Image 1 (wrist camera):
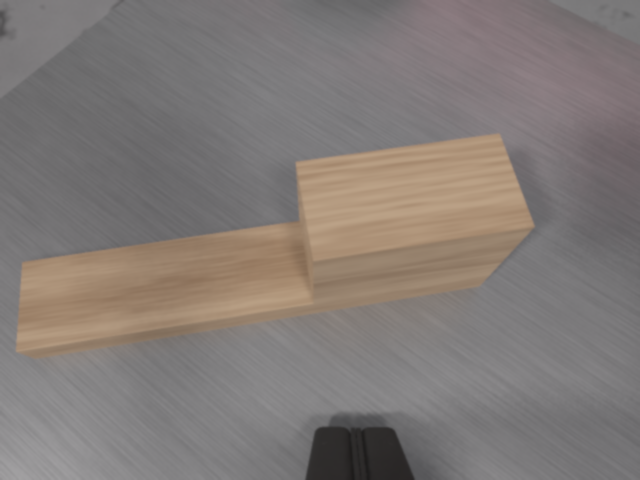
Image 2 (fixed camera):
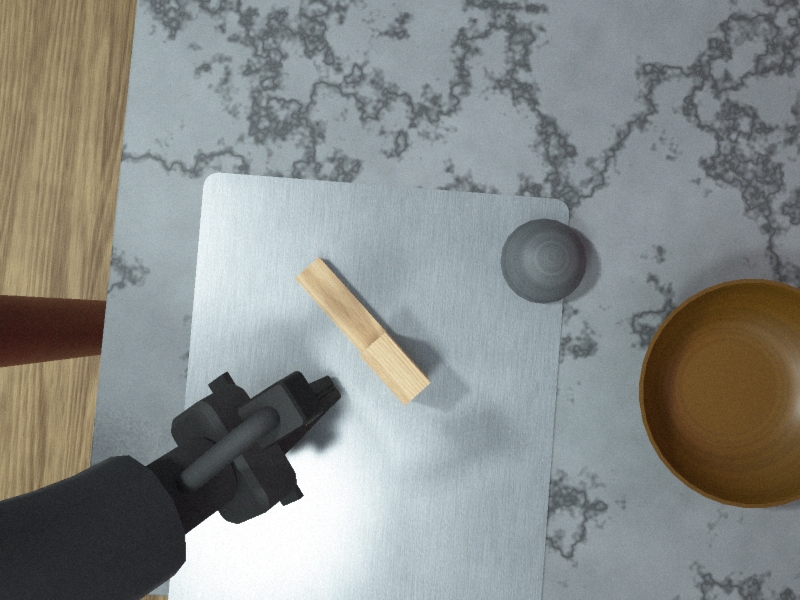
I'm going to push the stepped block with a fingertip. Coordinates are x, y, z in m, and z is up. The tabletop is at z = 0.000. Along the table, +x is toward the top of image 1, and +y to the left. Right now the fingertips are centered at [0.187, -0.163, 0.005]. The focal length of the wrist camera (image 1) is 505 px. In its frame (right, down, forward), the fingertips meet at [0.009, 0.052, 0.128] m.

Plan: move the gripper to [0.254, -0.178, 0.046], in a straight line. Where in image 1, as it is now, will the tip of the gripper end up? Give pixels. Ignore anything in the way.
[420, 127]

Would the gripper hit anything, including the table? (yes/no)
yes

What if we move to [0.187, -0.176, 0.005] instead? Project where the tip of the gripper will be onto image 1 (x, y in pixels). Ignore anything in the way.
[405, 443]

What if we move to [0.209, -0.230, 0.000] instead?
[588, 358]

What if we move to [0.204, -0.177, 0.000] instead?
[402, 374]

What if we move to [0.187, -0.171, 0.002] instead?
[383, 443]
